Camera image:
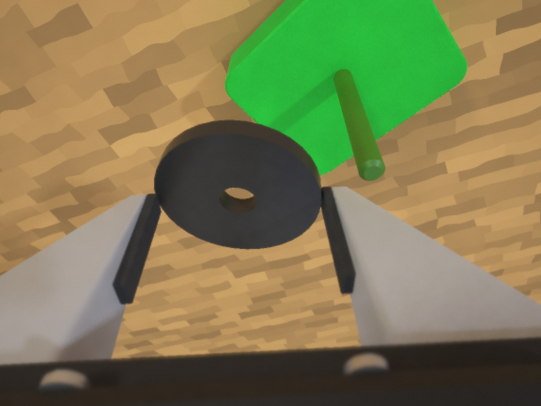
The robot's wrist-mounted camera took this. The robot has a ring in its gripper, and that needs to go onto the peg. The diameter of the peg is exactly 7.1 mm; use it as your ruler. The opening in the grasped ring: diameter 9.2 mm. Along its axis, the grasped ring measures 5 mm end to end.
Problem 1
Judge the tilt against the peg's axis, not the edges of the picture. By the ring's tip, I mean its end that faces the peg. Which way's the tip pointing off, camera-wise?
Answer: Toward the camera.
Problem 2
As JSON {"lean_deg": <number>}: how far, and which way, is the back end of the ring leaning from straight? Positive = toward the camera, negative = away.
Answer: {"lean_deg": -6}
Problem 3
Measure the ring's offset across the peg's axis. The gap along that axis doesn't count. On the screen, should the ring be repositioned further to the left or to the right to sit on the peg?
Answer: It should be repositioned further to the right.
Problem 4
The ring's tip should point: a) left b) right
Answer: a
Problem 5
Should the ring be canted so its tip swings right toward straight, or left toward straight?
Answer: Left
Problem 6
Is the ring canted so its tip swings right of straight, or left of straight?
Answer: Right
